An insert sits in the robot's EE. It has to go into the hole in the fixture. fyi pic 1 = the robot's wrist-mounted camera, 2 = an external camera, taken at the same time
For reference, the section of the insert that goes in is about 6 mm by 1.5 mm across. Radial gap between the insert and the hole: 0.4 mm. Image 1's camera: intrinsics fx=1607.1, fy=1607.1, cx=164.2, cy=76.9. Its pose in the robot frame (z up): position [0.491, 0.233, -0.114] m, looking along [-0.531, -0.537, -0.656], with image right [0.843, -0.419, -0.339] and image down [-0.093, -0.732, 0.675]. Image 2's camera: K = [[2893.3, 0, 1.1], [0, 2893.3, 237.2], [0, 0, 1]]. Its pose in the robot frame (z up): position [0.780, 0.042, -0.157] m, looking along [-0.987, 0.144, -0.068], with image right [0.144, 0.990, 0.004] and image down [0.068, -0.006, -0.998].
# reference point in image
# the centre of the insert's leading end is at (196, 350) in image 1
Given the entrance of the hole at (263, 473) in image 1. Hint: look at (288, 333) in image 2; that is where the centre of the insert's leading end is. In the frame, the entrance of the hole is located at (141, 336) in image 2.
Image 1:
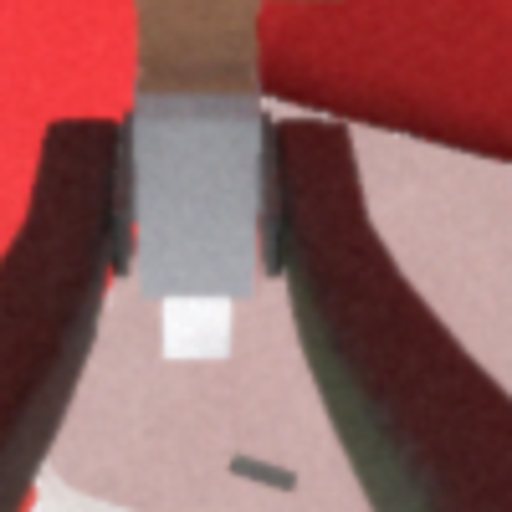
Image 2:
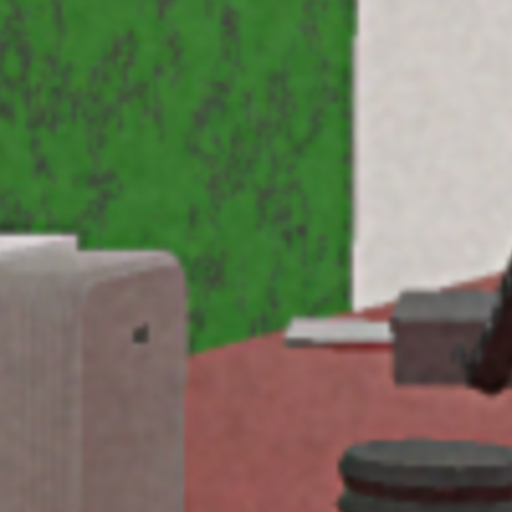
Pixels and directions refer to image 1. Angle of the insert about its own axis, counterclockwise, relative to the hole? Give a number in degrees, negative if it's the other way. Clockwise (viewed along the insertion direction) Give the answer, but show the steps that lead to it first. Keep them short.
Across its tip, its midline runs from (164, 350) to (228, 351)
Matched to the hole, that would run from (166, 342) to (227, 359)
So it's rolled about 19° counterclockwise
Final answer: +19
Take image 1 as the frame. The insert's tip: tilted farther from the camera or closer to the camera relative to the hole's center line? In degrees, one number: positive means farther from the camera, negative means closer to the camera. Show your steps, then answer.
Tip at (196, 350)
30 mm back along its center line: (196, 132)
If it were straight, that would be at (210, 134)
The difference has a component of 0.8 px farther from the camera
At about 9.47 px/mm, that's 0.8 / 9.47 = 0.1 mm
Its back end leans asin(0.1 / 30) = 0° that way
Final answer: 0
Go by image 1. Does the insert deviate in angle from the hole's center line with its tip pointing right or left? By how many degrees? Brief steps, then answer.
Tip at (196, 350)
30 mm back along its center line: (196, 132)
If it were straight, that would be at (210, 134)
The difference has a component of 13.9 px left
At about 12.68 px/mm, that's 13.9 / 12.68 = 1.1 mm
Its back end leans asin(1.1 / 30) = 2° that way, so its tip points right
Final answer: Right, 2°
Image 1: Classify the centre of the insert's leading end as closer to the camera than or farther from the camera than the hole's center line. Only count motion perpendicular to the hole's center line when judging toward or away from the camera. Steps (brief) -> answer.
Image 1: tip at (196, 350), hole at (263, 473)
Image 2: tip at (288, 333), hole at (141, 336)
Let g be the gap along the axis, d the offset away from image 1's camera, and s the offset to the right in image 1
s ≈ -7.4 mm
In image 1 it looks 10.0 mm out along the axis: 0.5 g + 0.86 d + 0.04 s = 10.0
In image 2 it looks 19.2 mm out along the axis: 0.96 g + 0.1 d - 0.27 s = 19.2
Solving: g = 17.7 mm, d = 1.7 mm
Final answer: Farther
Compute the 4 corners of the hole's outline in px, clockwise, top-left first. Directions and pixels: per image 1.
(234, 452), (299, 473), (292, 493), (226, 472)
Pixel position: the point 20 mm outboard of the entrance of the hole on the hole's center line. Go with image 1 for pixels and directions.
(277, 359)
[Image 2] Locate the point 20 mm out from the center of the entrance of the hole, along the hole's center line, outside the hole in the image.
(291, 342)
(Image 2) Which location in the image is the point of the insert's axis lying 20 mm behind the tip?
(441, 337)
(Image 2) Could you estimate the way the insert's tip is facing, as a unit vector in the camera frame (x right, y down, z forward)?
[-0.95, -0.02, 0.30]
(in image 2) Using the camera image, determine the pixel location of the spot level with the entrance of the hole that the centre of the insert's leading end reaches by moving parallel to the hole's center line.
(157, 328)
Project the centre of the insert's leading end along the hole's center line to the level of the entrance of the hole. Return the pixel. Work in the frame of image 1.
(190, 451)
